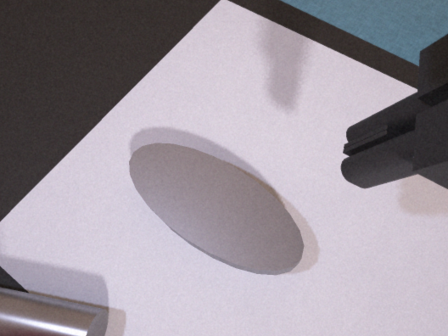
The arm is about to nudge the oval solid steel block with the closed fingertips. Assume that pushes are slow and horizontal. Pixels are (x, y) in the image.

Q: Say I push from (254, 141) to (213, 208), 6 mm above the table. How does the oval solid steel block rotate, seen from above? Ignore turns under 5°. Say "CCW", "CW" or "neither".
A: neither

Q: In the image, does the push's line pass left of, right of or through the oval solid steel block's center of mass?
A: Through it
